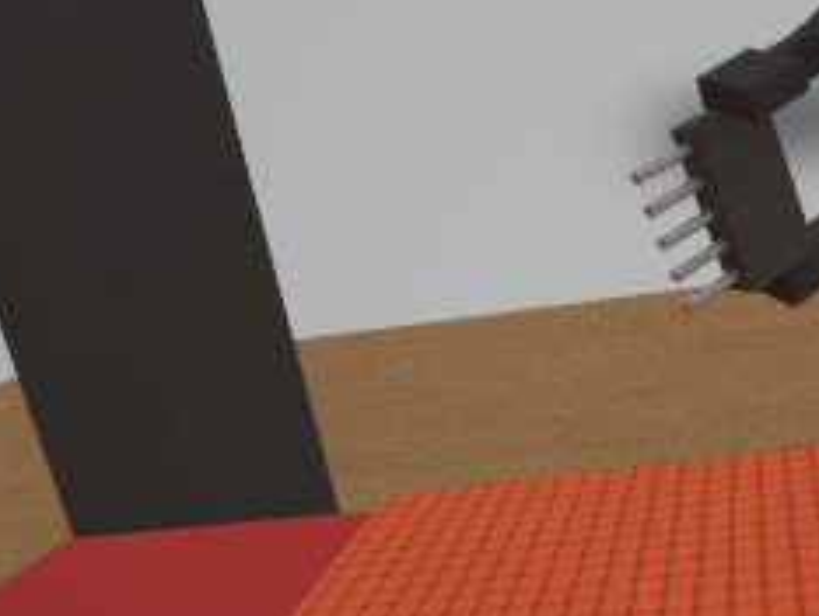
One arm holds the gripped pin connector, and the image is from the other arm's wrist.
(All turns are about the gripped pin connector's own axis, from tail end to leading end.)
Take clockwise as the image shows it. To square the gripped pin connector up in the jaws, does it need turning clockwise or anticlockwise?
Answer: Clockwise
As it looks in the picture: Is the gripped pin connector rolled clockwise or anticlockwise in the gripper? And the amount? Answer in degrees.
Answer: Anticlockwise, 14°
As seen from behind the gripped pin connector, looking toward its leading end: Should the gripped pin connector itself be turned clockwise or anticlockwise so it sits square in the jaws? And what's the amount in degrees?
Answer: Anticlockwise, 14°
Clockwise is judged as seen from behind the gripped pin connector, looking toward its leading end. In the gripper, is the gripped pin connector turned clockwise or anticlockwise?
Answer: Clockwise
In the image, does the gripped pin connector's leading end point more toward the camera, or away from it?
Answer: Toward
